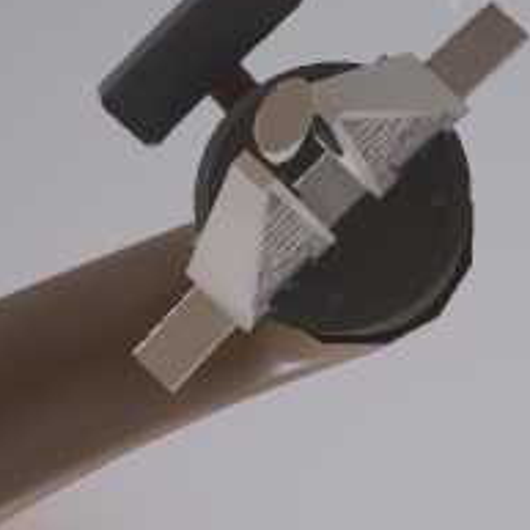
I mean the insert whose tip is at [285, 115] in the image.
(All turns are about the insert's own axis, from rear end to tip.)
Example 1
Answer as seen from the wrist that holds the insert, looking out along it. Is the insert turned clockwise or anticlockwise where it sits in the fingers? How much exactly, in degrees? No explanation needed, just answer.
Clockwise, 16°
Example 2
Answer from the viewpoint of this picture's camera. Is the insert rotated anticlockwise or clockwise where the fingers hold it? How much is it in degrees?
Anticlockwise, 16°
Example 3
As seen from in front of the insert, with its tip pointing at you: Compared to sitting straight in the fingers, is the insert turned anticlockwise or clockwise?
Anticlockwise
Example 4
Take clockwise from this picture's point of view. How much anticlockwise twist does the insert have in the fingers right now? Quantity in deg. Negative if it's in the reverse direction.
+16
